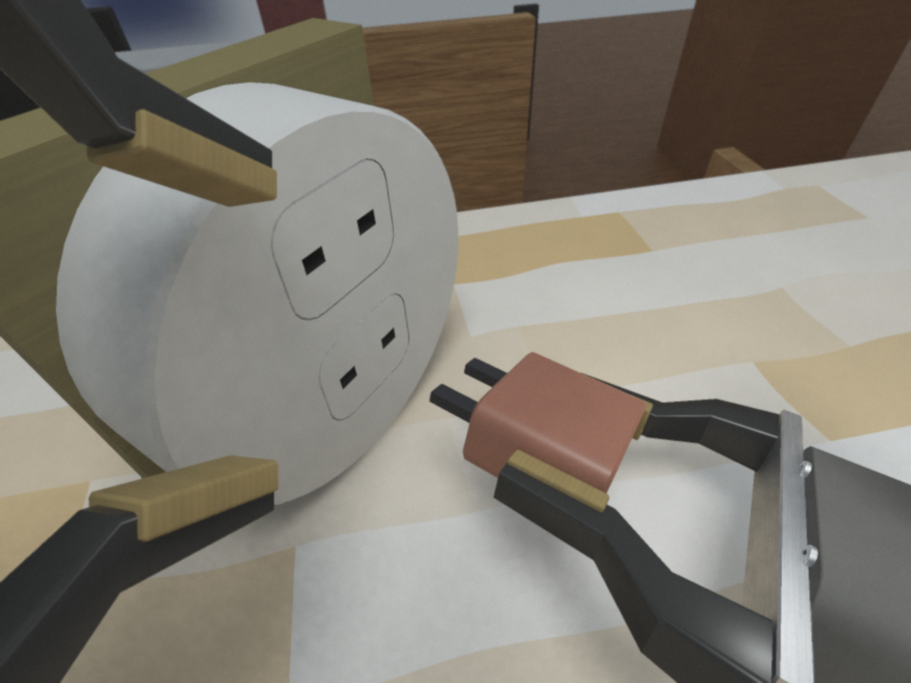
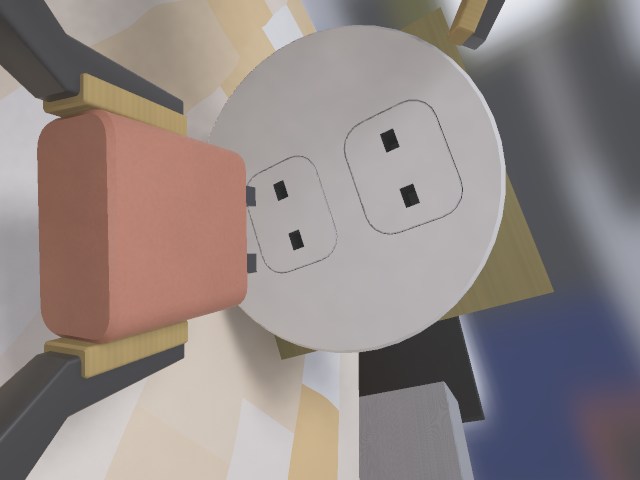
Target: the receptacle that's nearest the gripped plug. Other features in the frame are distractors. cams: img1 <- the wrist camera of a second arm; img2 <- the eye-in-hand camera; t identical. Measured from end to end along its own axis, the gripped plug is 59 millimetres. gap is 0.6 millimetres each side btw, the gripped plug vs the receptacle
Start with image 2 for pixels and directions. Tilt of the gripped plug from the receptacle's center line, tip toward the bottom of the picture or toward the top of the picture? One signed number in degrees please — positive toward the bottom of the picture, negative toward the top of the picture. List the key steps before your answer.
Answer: Tip at [252, 229]
50 mm back along its center line: [113, 228]
If it were straight, that would be at [119, 225]
The difference has a component of 3.3 px toward the bottom of the picture
At about 4.68 px/mm, that's 3.3 / 4.68 = 0.7 mm
Its rear end leans asin(0.7 / 50) = 1° that way, so its tip points toward the top of the picture
Answer: -1
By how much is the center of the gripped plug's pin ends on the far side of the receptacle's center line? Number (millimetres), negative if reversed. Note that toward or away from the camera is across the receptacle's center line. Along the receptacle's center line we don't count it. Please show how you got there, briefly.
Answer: Image 2: tip at [252, 229], receptacle at [288, 215]
Image 1: tip at [452, 377], receptacle at [369, 357]
Let g be the gap along the axis, d the offset away from image 2's camera, and s the offset downward in image 2
s ≈ 6.6 mm
In image 2 it looks 11.5 mm out along the axis: 0.48 g + 0.88 d - 0.04 s = 11.5
In image 1 it looks 27.9 mm out along the axis: 0.85 g + 0.29 d + 0.44 s = 27.9
Solving: g = 30.5 mm, d = -3.3 mm
Answer: -3.3
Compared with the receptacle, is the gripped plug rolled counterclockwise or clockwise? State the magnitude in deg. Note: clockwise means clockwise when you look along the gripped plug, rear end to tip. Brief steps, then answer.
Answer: Across its tip, its midline runs from [251, 187] to [252, 271]
Matched to the receptacle, that would run from [240, 191] to [264, 270]
So it's rolled about 19° clockwise
Answer: Clockwise, 19 degrees
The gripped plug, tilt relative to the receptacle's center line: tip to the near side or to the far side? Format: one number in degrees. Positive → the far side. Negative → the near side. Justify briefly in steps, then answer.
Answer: Tip at [252, 229]
50 mm back along its center line: [113, 228]
If it were straight, that would be at [119, 225]
The difference has a component of 5.8 px to the far side
At about 3.28 px/mm, that's 5.8 / 3.28 = 1.8 mm
Its rear end leans asin(1.8 / 50) = 2° that way, so its tip points to the near side
Answer: -2
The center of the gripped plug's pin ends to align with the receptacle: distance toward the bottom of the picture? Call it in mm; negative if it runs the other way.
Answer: -6.6
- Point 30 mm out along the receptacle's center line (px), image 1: [439, 391]
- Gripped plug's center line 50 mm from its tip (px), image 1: [592, 448]
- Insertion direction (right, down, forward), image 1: [-0.84, -0.37, 0.40]
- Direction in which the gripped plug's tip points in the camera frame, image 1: [-0.84, -0.40, 0.37]
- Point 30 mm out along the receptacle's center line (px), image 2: [246, 210]
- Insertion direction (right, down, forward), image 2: [0.40, -0.01, 0.92]
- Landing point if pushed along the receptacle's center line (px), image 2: [293, 231]
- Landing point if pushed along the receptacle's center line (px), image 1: [382, 344]
